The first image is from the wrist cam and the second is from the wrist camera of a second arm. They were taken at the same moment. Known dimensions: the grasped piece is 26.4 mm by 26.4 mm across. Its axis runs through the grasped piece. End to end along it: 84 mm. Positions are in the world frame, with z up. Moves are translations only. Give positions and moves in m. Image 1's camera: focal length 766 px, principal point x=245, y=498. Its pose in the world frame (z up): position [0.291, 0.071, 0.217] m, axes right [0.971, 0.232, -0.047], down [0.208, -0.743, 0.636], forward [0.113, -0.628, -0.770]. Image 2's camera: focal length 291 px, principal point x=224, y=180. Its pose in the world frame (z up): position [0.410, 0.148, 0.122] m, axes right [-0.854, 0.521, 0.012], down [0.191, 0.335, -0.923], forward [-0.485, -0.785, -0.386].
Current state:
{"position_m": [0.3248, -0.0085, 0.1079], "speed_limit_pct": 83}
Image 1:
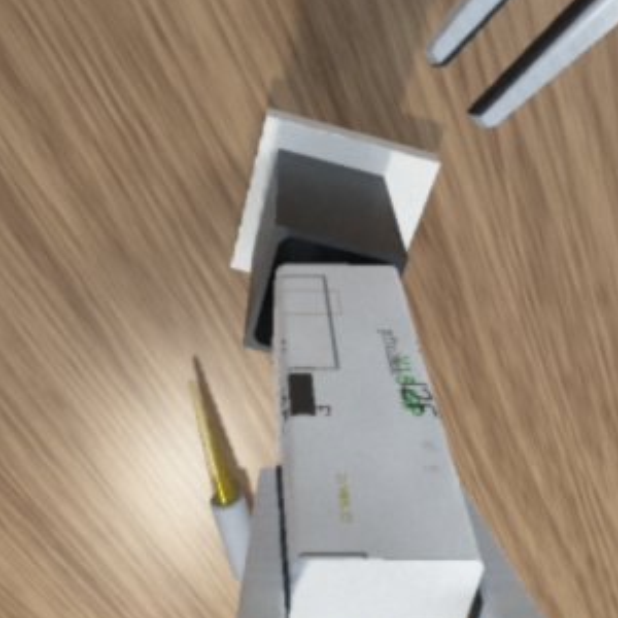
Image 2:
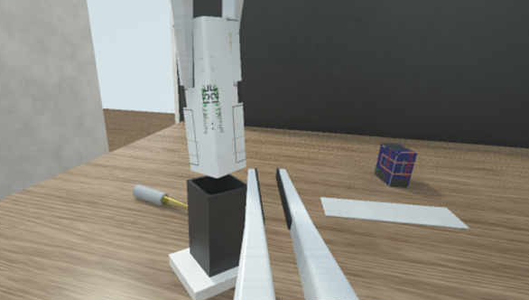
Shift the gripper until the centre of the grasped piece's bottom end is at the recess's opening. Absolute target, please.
[0.3235, -0.0109, 0.0962]
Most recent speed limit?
83%
